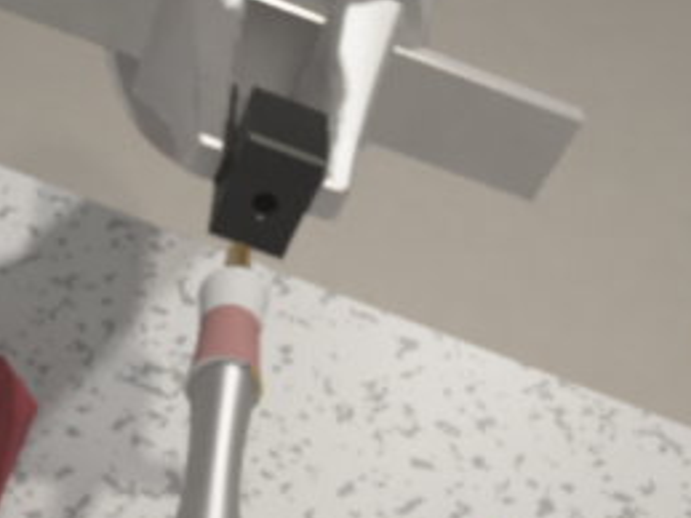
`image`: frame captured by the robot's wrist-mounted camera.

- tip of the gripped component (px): (238, 253)
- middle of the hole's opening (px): (264, 205)
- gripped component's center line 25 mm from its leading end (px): (226, 355)
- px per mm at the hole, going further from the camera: 6.0
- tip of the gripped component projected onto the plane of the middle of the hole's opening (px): (243, 198)
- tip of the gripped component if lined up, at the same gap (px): (260, 261)
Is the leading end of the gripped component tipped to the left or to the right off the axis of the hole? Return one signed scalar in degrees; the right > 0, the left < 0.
+1
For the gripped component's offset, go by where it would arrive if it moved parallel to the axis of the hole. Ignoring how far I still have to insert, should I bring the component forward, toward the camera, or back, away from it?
I should bring it back.
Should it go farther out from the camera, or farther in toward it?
Farther out from the camera, 1.0 mm.
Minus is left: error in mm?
-3.3 mm
